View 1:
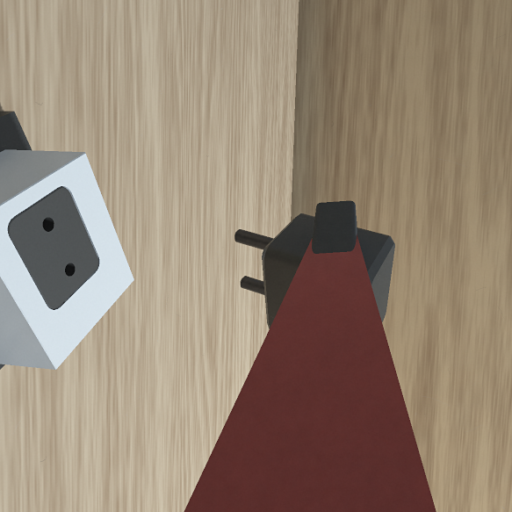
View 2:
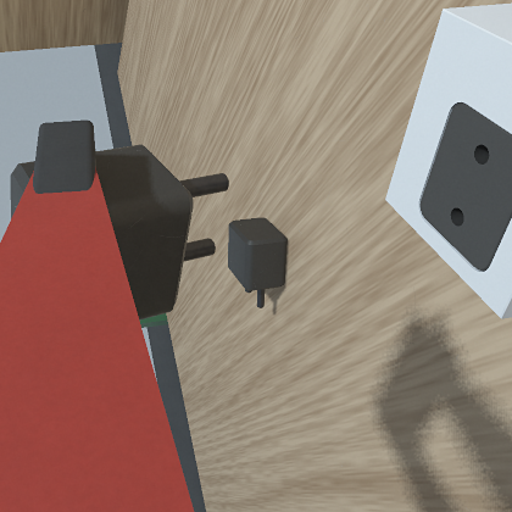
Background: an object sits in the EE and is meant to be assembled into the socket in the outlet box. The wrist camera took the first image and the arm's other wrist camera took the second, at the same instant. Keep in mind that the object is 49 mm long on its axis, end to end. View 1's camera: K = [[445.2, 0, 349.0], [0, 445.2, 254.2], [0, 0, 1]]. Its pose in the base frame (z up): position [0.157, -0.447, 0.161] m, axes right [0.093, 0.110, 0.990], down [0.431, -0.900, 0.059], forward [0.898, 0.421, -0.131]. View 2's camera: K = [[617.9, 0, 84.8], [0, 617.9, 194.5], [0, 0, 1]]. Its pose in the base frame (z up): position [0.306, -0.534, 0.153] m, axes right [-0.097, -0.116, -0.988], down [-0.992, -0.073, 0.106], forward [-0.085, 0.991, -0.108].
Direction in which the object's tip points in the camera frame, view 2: [0.92, -0.17, 0.34]
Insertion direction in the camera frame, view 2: [0.99, -0.11, 0.11]
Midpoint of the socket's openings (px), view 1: [59, 247]
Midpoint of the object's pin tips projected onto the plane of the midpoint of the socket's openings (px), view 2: [468, 186]
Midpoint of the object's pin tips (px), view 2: [218, 215]
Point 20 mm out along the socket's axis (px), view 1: [112, 251]
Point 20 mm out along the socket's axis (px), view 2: [395, 195]
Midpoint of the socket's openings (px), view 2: [469, 186]
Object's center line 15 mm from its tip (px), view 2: [163, 226]
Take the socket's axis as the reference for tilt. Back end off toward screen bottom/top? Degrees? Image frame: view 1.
Toward screen bottom, 12°
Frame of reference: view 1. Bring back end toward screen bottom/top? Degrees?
Toward screen top, 12°
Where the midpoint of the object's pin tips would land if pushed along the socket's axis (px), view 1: [59, 247]
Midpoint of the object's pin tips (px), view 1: [240, 259]
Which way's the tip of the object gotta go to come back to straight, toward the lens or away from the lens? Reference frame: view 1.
Toward
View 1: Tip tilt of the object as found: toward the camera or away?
As found, the tip is tilted 8° away from the camera.
